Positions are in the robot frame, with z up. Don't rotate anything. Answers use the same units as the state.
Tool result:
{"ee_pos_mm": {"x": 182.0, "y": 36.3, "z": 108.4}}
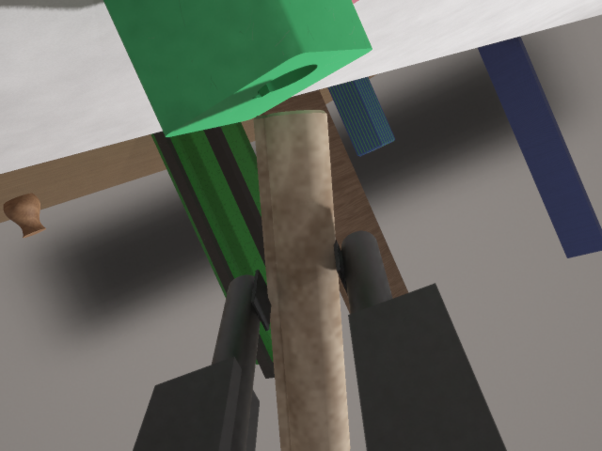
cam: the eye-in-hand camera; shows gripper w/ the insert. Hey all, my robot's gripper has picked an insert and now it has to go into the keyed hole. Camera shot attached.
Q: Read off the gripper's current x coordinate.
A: 182.0
